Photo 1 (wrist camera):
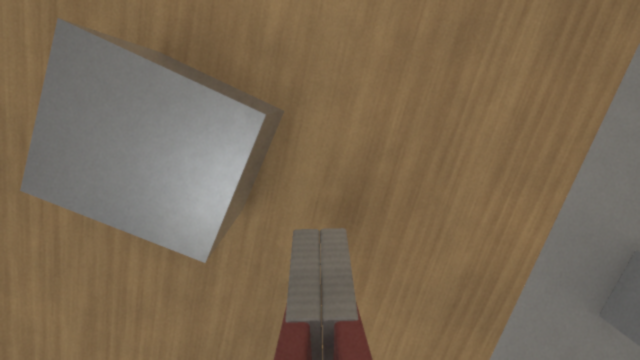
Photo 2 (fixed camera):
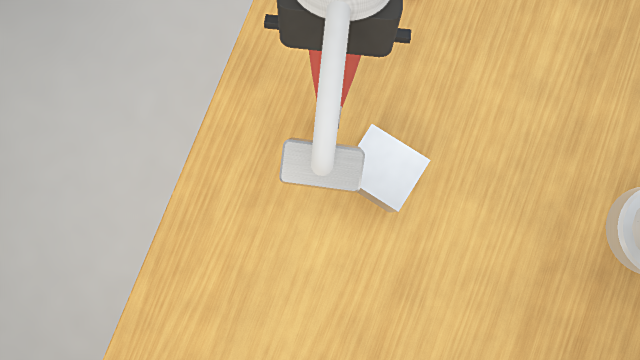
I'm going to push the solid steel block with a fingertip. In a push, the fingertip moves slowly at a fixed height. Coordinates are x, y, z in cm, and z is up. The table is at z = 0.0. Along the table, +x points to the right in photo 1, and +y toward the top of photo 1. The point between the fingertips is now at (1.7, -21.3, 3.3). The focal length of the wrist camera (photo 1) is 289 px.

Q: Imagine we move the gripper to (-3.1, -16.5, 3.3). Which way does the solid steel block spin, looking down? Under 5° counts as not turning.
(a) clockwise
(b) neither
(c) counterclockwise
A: c
